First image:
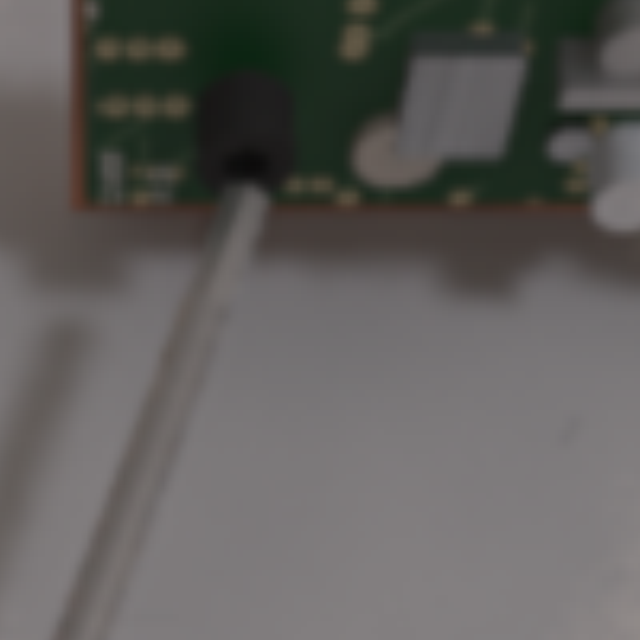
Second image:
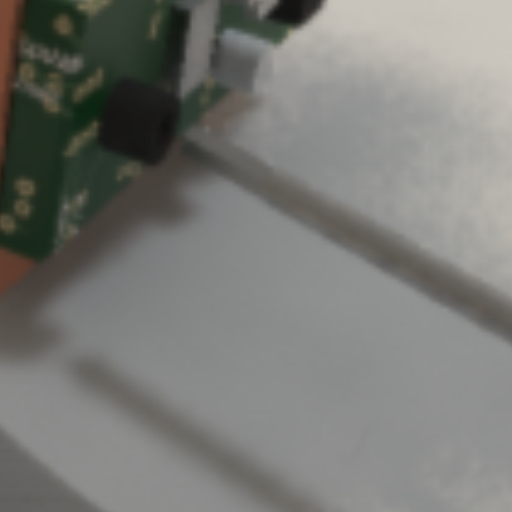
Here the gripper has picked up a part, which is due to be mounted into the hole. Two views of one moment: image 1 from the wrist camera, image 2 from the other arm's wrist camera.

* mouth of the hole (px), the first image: (246, 167)
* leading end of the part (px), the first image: (247, 198)
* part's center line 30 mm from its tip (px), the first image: (114, 549)
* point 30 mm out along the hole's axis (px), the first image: (257, 535)
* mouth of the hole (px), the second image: (165, 130)
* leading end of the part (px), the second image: (190, 139)
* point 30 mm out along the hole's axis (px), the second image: (471, 237)
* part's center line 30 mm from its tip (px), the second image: (449, 285)
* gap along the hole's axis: 2.6 mm
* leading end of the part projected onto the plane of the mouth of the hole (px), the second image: (165, 130)
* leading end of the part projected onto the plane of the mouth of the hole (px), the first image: (246, 168)
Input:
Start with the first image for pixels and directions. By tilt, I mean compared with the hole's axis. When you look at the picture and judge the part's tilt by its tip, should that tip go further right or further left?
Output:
The tip should go further left.
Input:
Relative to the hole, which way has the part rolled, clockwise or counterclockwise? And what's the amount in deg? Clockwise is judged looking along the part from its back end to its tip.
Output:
Hard to tell from this view: probably between 8° clockwise and 28° counterclockwise. I'd look again from closer, or from another side.
